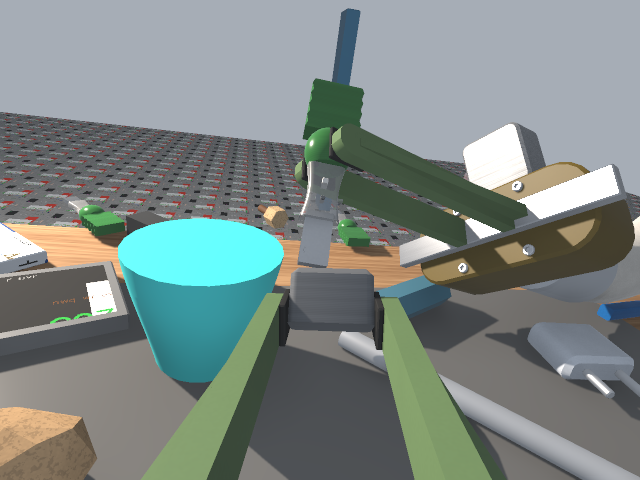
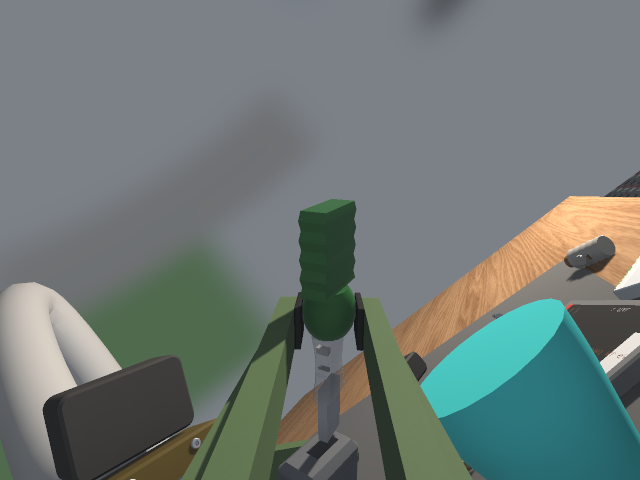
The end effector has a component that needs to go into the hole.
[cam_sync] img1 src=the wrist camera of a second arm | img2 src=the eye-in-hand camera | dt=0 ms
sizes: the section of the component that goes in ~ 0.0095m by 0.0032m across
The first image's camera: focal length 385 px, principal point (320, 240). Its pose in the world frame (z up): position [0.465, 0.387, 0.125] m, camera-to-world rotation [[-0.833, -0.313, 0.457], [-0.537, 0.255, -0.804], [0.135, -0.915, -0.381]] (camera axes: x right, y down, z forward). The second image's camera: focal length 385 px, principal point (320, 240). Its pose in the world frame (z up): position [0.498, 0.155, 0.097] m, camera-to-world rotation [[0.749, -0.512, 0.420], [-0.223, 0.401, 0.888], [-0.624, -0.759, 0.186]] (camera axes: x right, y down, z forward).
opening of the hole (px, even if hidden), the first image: (326, 272)
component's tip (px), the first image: (312, 265)
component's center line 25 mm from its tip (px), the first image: (321, 198)
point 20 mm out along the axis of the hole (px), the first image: (327, 215)
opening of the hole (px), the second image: (322, 445)
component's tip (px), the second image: (329, 431)
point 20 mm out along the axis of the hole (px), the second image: (323, 388)
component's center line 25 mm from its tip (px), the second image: (329, 365)
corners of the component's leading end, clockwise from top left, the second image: (330, 421), (339, 424), (327, 443), (318, 439)
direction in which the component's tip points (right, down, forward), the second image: [0.01, 0.96, 0.28]
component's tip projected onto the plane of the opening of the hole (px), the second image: (329, 437)
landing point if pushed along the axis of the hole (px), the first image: (311, 271)

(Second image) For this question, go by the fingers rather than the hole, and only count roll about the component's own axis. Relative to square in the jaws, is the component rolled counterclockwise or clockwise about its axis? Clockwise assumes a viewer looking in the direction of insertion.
clockwise

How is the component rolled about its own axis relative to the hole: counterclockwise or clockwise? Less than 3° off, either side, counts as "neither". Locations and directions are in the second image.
counterclockwise

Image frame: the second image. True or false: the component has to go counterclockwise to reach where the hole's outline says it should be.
False.

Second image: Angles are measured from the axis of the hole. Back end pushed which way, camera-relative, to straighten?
Away from the camera.

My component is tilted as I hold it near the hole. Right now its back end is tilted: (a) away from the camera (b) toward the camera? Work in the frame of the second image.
b

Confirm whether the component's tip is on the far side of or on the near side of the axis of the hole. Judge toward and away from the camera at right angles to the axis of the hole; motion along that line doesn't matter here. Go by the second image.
far side

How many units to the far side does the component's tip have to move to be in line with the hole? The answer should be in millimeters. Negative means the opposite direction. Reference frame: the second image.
-4.0

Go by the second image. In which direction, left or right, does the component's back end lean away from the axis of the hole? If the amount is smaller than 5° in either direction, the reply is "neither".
neither

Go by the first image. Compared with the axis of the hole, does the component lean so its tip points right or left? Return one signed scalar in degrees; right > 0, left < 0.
-5.1
